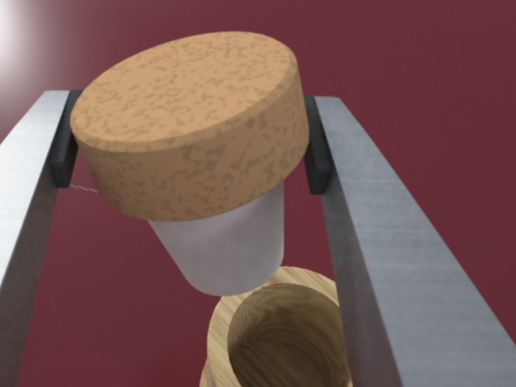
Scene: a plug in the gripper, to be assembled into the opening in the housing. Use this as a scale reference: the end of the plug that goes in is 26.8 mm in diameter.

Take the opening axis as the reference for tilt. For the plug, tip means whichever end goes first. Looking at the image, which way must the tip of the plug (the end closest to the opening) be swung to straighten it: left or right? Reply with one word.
left
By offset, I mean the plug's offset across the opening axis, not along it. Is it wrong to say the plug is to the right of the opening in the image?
Yes
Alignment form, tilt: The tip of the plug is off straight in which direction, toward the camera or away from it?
The tip is off straight by 15° toward the camera.
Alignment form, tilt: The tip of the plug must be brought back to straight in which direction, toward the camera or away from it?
The tip must be brought back 15° away from the camera.
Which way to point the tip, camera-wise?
Away from the camera.
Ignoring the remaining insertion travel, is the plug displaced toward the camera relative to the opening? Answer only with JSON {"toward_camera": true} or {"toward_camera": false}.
{"toward_camera": false}
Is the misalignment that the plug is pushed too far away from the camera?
Yes
